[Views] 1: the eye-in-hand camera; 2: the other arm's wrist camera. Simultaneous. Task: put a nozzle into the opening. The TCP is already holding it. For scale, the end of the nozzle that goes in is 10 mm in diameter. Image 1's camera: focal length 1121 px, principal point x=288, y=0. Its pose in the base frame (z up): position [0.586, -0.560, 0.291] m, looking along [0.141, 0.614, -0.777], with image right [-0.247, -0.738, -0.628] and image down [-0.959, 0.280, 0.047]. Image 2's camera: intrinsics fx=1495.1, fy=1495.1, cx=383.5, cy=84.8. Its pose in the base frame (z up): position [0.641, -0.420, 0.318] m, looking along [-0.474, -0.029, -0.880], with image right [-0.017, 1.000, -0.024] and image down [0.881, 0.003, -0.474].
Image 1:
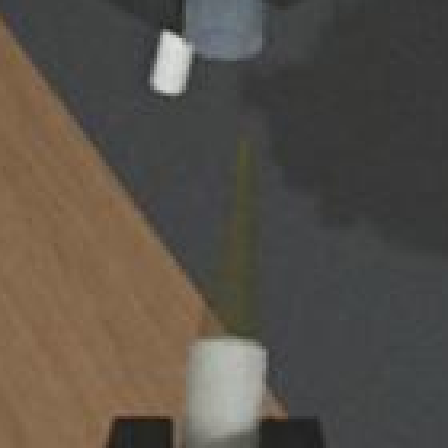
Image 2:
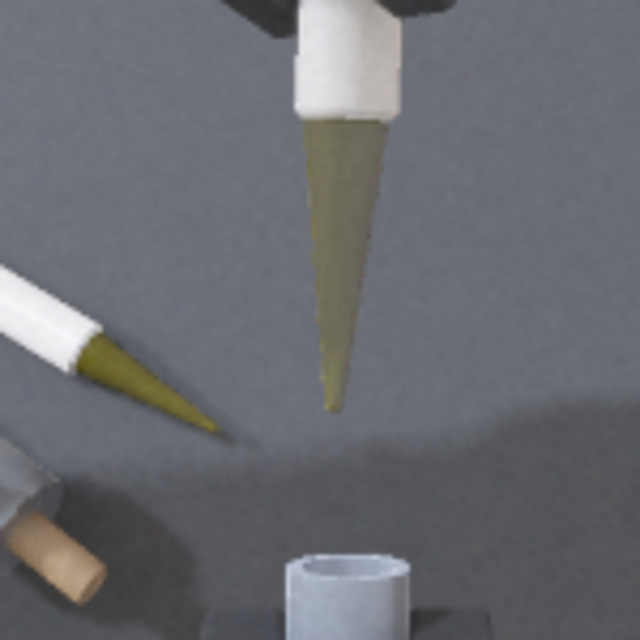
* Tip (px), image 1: x=245, y=138
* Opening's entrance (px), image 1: x=223, y=43
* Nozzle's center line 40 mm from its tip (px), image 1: x=225, y=384
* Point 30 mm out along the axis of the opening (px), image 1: x=216, y=211
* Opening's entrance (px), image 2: x=348, y=566
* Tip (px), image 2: x=333, y=409
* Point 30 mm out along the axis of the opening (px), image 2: x=350, y=297
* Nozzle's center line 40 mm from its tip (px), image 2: x=348, y=66
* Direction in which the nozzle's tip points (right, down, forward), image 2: [-0.04, 1.00, -0.06]
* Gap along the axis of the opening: 16.8 mm
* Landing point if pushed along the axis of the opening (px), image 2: x=332, y=558
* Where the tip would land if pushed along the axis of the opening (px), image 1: x=248, y=47
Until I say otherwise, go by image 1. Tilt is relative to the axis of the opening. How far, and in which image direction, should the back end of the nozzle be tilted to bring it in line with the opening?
3° to the right
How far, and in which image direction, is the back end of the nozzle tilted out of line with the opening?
3° to the left
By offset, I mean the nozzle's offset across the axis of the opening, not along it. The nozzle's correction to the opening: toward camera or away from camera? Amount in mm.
Toward camera, 1.5 mm.
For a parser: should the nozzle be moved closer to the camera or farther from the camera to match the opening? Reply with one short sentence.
It should be moved closer to the camera.
